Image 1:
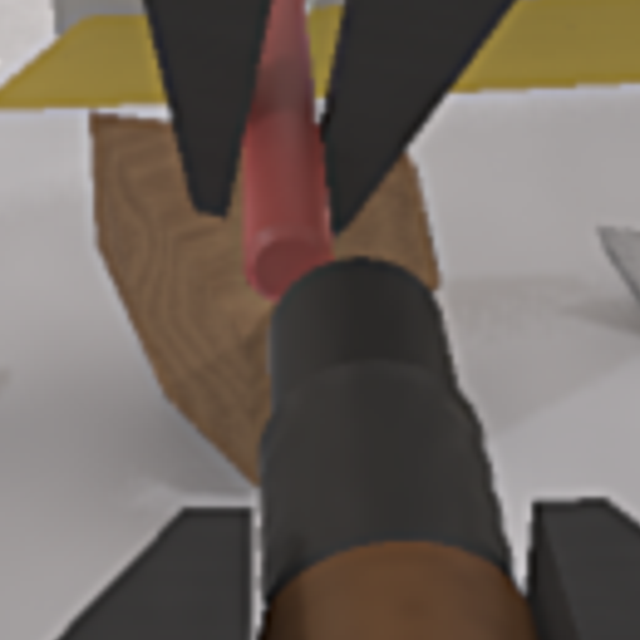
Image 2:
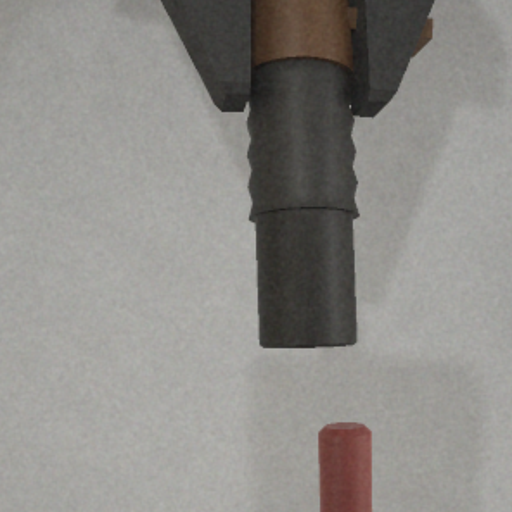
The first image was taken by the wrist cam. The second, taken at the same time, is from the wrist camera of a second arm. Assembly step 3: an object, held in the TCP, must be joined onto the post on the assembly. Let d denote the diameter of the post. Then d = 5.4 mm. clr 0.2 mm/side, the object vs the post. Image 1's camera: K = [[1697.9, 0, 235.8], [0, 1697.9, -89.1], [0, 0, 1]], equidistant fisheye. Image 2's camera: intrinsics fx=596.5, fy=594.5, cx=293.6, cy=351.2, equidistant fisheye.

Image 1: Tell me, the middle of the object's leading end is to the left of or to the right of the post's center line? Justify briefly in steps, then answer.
Leading end at (356, 332), post at (288, 268)
Gap along the axis ≈ 8.2 mm
Pushed straight on, it lands at (348, 266)
Its miss has a component of 59.6 px to the right
Scale that way ≈ 17.01 px/mm
Offset = 59.6 / 17.01 = 3.5 mm
Final answer: right
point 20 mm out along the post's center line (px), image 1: (298, 451)
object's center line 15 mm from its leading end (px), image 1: (375, 484)
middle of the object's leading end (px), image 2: (308, 346)
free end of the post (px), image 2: (344, 425)
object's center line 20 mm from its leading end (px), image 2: (301, 147)
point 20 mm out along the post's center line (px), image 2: (338, 226)
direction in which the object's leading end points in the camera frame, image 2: [0.03, 1.00, 0.05]
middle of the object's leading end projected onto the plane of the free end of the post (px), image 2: (310, 428)
